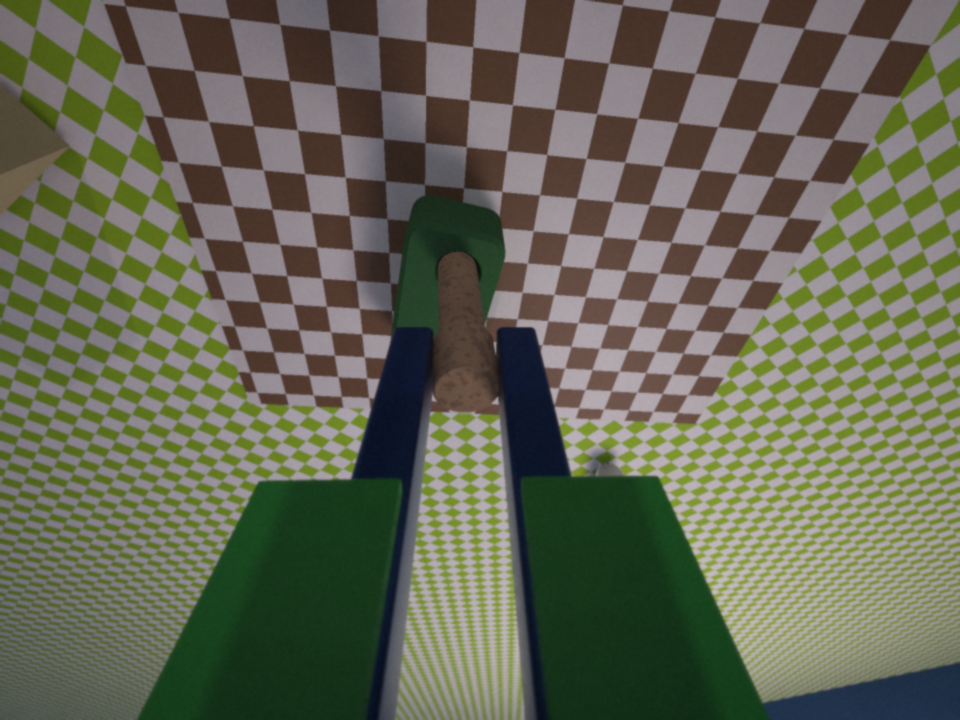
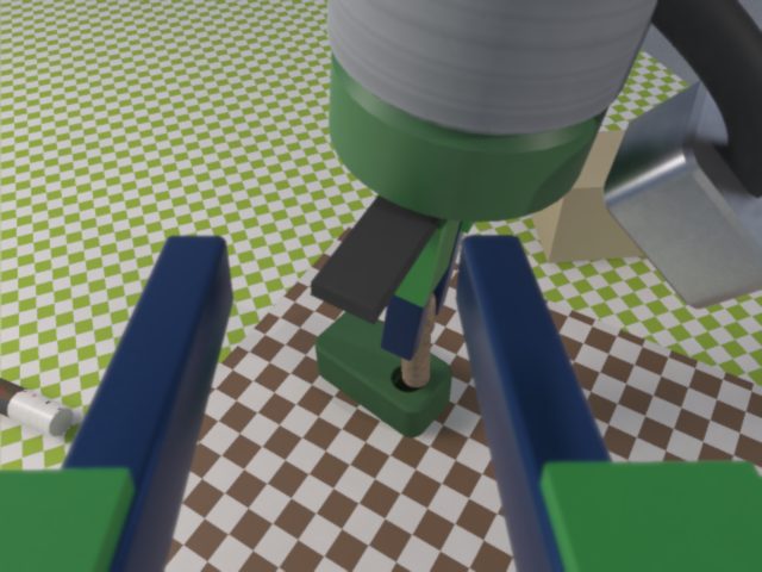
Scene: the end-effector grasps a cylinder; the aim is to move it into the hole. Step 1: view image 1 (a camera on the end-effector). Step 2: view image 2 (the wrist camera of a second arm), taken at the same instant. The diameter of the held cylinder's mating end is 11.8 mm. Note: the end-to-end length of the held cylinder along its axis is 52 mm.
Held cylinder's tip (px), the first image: (457, 269)
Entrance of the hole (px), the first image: (458, 273)
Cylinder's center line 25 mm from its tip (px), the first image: (461, 317)
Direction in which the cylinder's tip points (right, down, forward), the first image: [-0.09, -0.65, 0.75]
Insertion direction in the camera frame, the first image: [-0.03, -0.65, 0.76]
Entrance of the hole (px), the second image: (408, 377)
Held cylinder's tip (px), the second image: (416, 375)
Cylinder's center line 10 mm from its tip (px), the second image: (415, 362)
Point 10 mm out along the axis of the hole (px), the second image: (408, 364)
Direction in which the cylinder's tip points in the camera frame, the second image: [0.05, 0.63, 0.77]
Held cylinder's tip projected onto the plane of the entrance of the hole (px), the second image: (415, 380)
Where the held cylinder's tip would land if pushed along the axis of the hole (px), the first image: (457, 263)
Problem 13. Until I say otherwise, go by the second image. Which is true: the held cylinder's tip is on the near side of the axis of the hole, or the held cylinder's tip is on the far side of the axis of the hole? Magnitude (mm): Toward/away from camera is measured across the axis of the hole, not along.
1.3 mm to the near side
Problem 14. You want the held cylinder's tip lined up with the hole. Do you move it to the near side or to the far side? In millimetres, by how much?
1.3 mm to the far side
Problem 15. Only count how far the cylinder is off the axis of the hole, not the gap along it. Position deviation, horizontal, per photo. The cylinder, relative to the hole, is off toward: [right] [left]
Right
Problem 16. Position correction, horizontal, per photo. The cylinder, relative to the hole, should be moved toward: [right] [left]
Left
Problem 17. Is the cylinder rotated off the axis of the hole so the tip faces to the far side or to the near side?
Far side
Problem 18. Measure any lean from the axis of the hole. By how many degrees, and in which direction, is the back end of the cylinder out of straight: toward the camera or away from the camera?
3°, toward the camera
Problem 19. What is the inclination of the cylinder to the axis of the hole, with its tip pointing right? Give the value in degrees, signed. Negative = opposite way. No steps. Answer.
1
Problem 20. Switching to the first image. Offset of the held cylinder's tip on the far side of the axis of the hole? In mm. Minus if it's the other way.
-3.5
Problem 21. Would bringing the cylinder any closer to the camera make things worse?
Yes
